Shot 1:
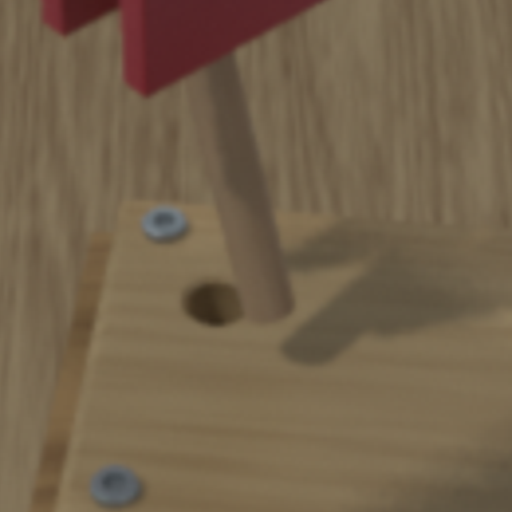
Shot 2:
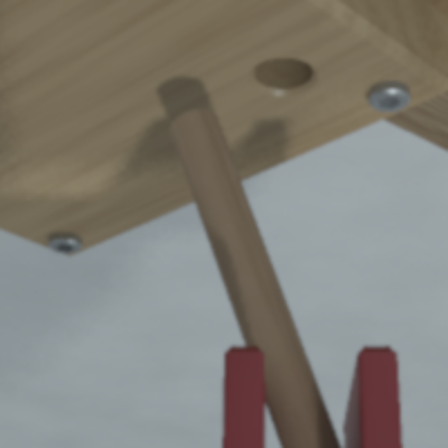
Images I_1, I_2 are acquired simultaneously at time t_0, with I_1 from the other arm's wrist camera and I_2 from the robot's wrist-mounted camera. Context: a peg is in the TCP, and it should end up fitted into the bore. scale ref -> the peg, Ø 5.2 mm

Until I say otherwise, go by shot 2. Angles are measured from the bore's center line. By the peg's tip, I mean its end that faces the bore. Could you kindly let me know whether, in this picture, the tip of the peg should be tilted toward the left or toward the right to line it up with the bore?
The tip should be tilted toward the right.
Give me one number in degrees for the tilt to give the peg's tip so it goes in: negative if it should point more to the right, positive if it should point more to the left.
-19°
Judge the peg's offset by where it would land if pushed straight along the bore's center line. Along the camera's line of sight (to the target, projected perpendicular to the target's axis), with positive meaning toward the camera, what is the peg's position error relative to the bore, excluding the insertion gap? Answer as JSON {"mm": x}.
{"mm": 1}
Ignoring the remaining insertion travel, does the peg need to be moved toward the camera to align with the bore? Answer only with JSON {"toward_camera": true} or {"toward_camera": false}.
{"toward_camera": false}
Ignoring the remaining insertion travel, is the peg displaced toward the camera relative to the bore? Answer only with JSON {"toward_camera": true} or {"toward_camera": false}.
{"toward_camera": true}
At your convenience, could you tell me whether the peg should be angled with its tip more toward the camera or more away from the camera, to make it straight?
Toward
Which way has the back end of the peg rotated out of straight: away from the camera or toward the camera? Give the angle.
Toward the camera, 2°
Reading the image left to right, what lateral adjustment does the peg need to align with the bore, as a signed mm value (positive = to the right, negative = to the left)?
+10 mm
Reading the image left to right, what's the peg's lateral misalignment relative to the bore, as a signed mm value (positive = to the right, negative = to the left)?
-10 mm
